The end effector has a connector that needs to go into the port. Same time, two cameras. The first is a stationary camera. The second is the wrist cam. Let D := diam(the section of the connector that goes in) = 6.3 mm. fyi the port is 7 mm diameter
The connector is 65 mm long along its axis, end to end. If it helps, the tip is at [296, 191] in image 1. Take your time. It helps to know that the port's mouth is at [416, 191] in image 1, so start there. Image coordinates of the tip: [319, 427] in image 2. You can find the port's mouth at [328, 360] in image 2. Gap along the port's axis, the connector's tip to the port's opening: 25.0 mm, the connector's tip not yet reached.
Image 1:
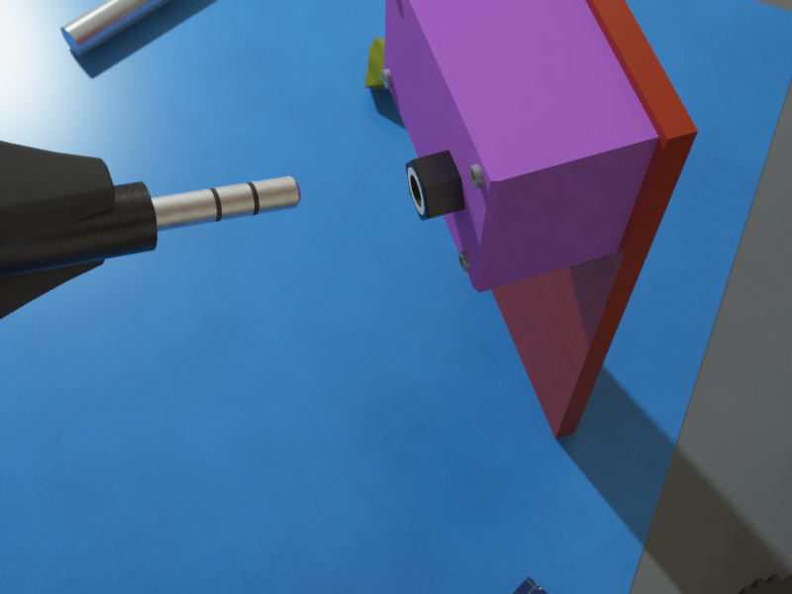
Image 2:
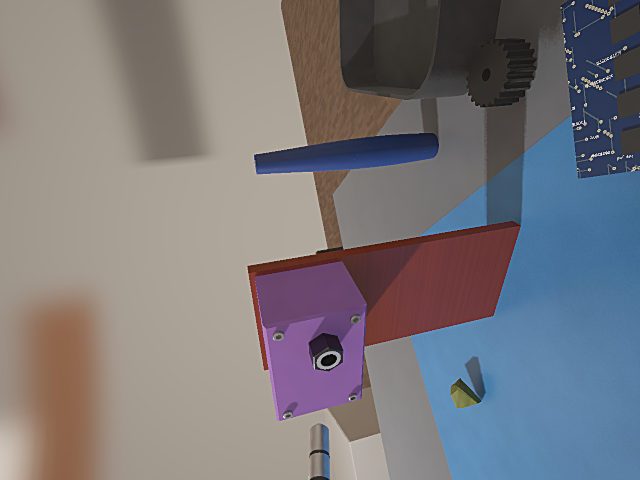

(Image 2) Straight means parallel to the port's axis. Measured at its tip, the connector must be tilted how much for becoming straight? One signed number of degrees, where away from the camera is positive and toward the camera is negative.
-5.8°
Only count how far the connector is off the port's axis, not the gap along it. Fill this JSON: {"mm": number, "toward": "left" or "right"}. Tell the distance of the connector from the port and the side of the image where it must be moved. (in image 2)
{"mm": 10.6, "toward": "right"}
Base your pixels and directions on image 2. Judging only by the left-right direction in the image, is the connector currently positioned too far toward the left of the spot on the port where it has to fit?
Yes
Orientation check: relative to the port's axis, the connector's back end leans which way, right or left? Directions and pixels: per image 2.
left
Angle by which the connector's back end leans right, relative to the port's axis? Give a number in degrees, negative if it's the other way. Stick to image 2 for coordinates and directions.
-14.1
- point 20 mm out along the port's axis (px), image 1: [323, 216]
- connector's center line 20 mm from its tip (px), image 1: [198, 207]
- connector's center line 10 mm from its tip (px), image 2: [319, 458]
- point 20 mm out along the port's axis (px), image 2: [344, 404]
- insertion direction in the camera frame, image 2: [-0.26, -0.47, 0.84]
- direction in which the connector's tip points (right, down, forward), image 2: [0.00, -0.44, 0.90]
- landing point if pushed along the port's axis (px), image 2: [303, 367]
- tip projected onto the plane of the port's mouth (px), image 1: [416, 158]
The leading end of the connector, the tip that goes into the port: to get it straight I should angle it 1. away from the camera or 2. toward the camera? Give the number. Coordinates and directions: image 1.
2
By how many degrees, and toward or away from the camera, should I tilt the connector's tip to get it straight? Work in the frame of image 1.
14.4 degrees, toward the camera.
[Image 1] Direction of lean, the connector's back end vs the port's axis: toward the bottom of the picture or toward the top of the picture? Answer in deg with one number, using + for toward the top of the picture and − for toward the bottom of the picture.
5.2
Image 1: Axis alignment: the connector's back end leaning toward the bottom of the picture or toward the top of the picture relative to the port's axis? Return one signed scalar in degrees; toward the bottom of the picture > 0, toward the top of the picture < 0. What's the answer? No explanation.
-5.2
